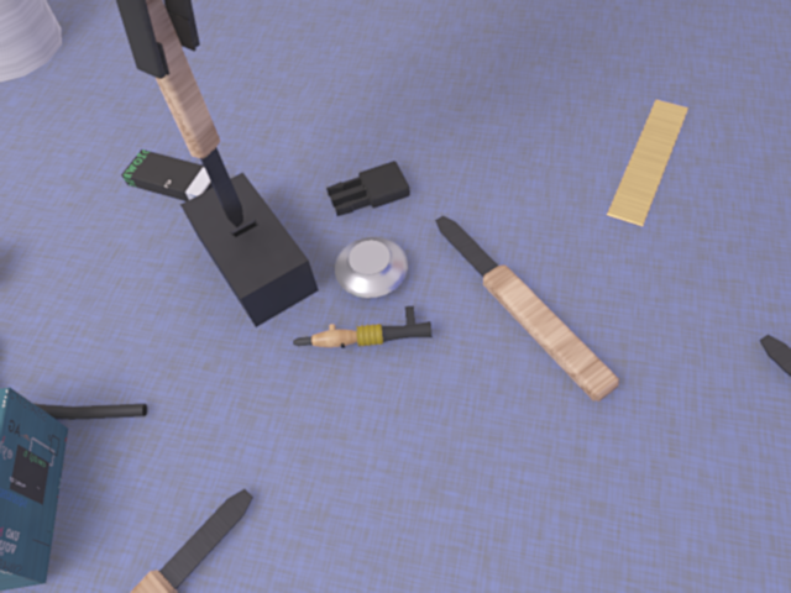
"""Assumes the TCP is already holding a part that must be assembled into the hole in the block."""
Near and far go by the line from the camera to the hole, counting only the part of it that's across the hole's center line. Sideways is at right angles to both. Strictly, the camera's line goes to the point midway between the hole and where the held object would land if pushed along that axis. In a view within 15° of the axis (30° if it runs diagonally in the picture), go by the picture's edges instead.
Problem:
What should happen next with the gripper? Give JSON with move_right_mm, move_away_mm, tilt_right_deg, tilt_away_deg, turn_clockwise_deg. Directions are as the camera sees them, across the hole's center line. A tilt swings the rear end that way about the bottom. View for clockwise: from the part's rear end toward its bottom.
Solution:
{"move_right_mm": 1.2, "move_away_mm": -2.5, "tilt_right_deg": 0, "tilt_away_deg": -11, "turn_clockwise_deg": 30}

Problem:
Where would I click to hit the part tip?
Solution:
(240, 224)

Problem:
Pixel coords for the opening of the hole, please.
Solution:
(244, 228)

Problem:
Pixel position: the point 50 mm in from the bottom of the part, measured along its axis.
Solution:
(204, 144)

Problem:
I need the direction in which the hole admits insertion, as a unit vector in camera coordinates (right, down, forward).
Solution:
[0.07, 0.54, 0.84]

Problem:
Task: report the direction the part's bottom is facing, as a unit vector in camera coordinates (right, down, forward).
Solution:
[0.15, 0.67, 0.73]

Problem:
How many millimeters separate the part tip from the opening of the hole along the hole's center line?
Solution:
1.3 mm

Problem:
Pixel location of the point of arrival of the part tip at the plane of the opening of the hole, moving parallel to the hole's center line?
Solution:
(240, 226)

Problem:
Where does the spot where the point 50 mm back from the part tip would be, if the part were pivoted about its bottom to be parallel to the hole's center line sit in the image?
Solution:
(209, 156)
